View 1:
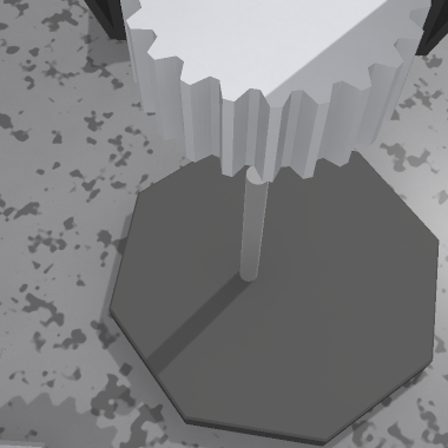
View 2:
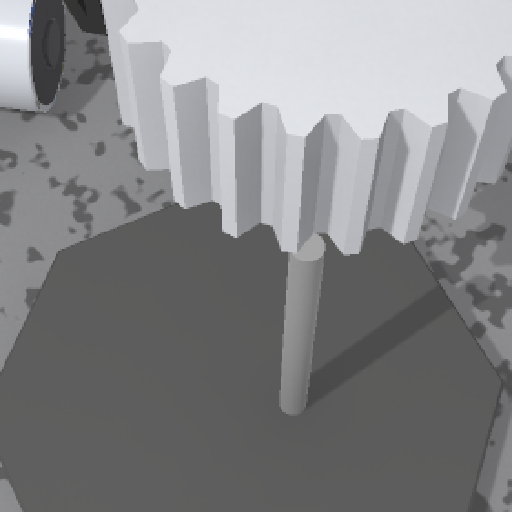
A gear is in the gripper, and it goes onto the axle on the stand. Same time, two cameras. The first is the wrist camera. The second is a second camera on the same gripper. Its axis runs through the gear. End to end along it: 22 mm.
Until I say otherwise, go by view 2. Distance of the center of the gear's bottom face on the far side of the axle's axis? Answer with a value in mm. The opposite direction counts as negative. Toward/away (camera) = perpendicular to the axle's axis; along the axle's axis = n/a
-0.3

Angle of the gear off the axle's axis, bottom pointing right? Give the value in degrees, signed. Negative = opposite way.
0

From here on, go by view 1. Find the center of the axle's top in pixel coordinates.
[257, 174]

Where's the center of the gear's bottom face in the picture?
[267, 67]

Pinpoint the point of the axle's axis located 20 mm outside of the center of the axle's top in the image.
[262, 127]

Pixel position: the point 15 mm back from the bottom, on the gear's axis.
[272, 10]

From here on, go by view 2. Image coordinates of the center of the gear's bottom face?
[322, 81]

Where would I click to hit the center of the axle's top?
[307, 246]

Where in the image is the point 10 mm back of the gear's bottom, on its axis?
[327, 24]

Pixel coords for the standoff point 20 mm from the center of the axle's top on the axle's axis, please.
[314, 172]

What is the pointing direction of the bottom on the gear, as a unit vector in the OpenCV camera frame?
[-0.03, 0.38, 0.92]

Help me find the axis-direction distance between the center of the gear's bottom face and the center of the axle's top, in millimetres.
39.6 mm

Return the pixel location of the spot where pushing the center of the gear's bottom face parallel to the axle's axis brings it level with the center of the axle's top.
[307, 247]

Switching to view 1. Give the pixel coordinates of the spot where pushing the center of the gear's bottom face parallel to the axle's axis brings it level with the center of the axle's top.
[257, 173]
